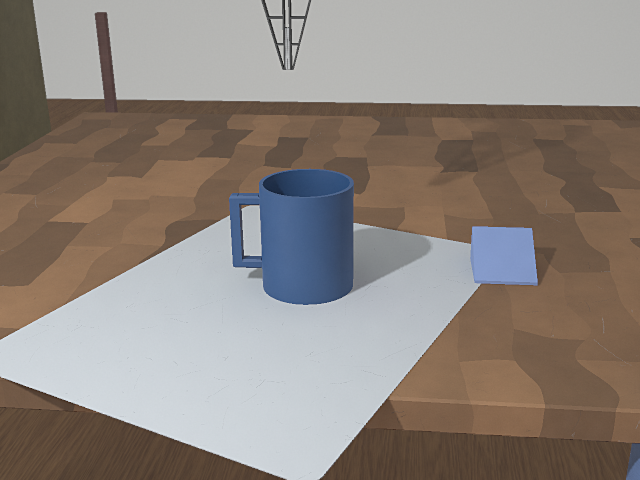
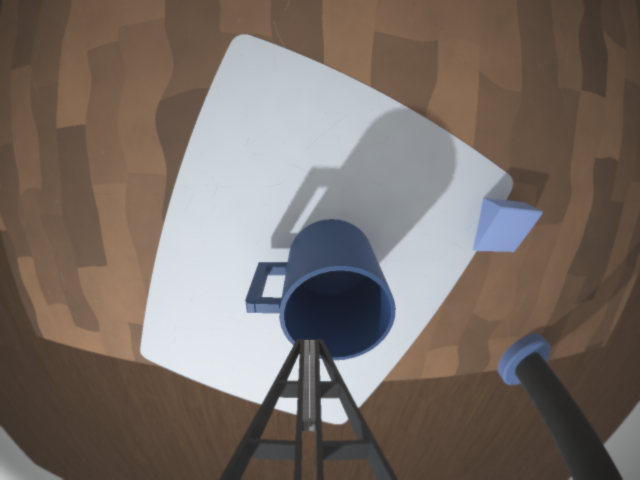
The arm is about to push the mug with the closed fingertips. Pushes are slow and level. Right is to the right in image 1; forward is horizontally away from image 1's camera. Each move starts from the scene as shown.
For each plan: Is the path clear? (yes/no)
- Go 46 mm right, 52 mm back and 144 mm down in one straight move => no
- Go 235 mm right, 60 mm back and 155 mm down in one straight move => yes
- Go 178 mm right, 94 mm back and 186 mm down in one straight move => yes
